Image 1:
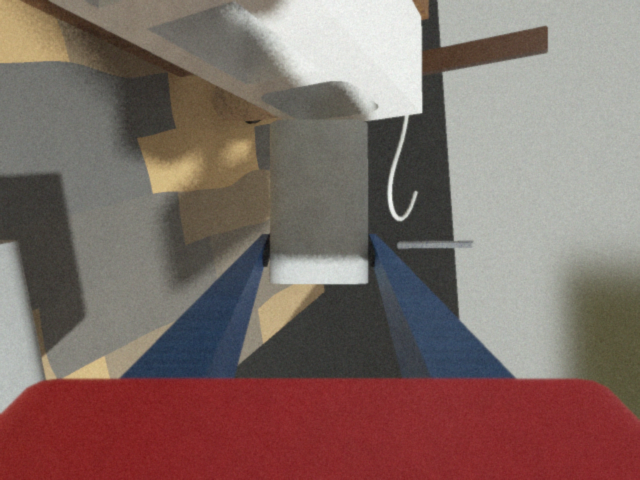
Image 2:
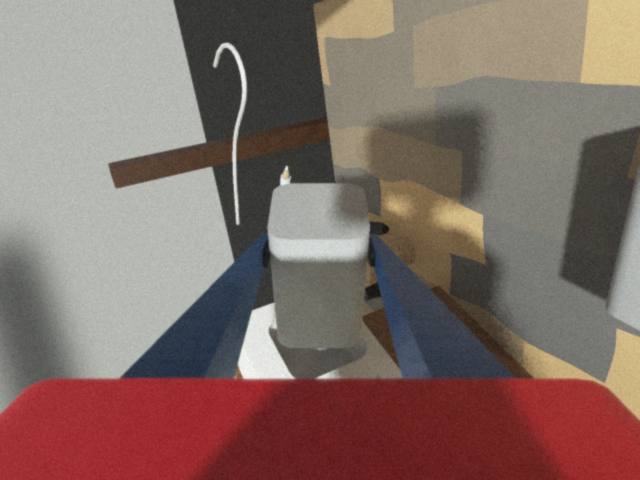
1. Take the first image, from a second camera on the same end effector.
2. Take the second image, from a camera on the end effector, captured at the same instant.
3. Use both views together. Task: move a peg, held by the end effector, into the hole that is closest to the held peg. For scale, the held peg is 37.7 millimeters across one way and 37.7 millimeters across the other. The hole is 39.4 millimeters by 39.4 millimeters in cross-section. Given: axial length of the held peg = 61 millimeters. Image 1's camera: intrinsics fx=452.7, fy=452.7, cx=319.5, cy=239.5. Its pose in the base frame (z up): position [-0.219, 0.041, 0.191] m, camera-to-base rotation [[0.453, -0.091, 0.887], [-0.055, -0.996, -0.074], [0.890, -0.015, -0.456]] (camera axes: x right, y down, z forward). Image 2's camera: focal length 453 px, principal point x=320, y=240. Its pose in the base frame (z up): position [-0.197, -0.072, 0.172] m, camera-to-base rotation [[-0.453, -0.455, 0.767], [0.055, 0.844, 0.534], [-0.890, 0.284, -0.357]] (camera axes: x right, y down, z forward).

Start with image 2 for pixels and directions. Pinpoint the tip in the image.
x=319, y=315

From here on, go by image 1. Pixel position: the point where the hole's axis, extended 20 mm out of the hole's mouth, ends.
x=321, y=152

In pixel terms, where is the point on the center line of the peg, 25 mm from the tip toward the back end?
x=319, y=193

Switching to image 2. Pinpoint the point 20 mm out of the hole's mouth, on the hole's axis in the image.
x=316, y=309

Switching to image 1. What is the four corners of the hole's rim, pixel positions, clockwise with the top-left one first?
x=252, y=95, x=346, y=77, x=384, y=110, x=302, y=122

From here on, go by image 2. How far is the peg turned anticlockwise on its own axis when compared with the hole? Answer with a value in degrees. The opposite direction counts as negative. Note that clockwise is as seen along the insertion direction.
-27

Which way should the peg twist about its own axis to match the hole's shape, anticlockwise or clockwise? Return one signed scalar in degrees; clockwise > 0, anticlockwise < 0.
-27

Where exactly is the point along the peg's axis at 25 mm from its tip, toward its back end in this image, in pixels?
x=319, y=276

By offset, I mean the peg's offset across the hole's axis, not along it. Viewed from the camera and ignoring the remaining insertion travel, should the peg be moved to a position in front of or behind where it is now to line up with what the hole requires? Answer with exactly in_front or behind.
in_front

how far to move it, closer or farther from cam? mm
closer, 4 mm

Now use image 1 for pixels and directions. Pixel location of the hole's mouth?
x=321, y=103

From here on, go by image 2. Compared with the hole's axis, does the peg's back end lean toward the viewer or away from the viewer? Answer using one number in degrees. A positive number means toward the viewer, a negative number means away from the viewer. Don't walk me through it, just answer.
0

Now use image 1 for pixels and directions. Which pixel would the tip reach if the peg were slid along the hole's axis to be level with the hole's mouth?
x=319, y=106

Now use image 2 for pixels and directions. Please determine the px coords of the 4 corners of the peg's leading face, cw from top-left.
x=281, y=287, x=356, y=287, x=362, y=348, x=276, y=348

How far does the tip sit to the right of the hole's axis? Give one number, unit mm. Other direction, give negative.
1

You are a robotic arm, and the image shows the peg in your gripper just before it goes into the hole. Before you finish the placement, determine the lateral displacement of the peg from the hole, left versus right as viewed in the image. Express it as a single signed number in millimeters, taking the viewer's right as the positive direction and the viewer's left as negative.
+1 mm

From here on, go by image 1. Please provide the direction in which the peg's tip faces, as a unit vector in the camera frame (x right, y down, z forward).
[0.00, -1.00, 0.03]

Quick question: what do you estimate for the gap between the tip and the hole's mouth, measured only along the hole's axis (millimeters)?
11

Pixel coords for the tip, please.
x=319, y=133

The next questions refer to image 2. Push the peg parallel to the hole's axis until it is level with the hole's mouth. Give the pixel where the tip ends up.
x=319, y=331

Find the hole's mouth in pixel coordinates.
x=317, y=338

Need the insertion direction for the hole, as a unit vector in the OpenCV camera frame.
[0.00, 0.78, 0.62]

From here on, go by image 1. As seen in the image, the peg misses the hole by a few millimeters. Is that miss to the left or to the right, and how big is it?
To the left, 1 mm

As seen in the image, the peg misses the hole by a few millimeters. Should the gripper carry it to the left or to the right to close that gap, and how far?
To the right, 1 mm
